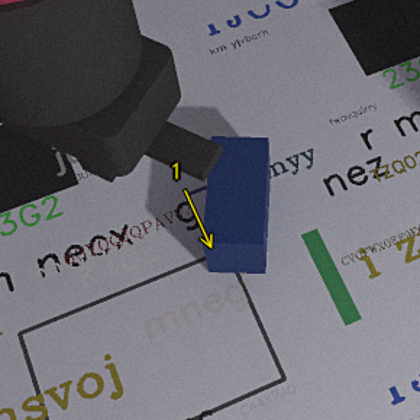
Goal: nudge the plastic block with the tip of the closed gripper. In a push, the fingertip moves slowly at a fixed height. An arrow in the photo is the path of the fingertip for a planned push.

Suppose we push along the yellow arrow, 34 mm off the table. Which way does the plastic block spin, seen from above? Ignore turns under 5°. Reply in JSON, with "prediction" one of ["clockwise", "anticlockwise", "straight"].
{"prediction": "anticlockwise"}

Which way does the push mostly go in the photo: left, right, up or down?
down

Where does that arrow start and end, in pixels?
From (184, 190) to (211, 247)
